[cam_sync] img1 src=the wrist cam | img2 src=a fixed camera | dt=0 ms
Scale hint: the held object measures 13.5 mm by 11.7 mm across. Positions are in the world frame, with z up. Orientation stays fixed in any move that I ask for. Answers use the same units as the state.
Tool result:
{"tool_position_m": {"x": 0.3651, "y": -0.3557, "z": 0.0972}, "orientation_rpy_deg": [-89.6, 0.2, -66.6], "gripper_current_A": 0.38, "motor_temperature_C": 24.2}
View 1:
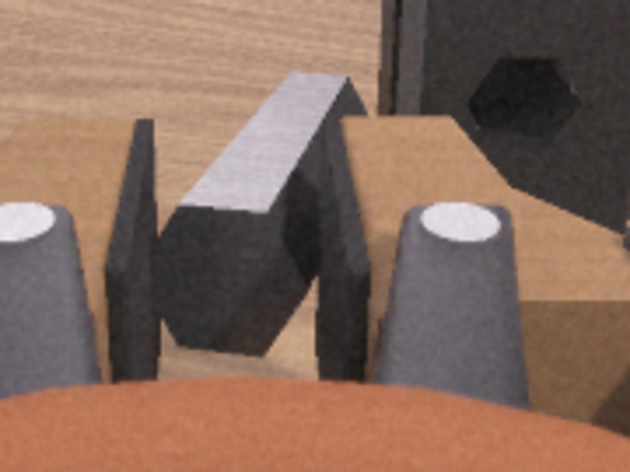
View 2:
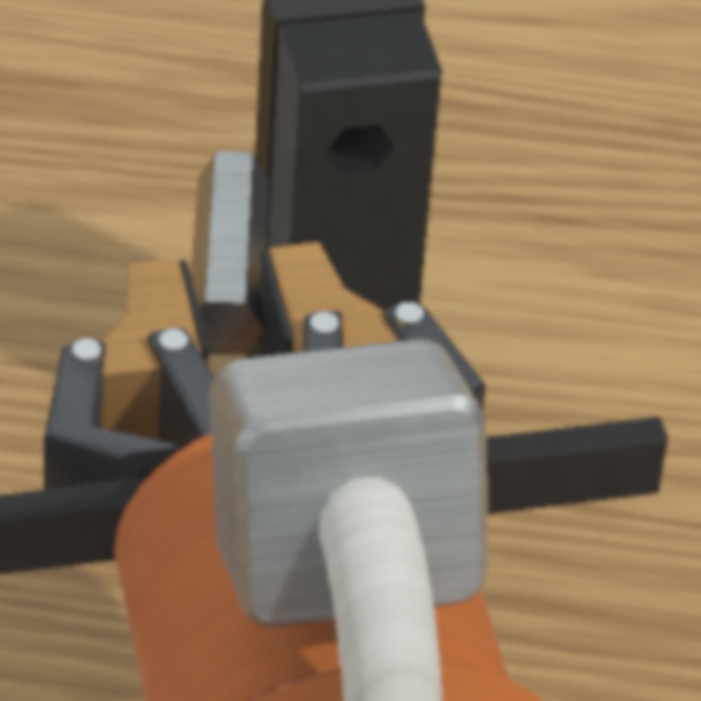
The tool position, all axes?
{"x": 0.3651, "y": -0.3557, "z": 0.0972}
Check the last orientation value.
[-89.6, 0.2, -66.6]
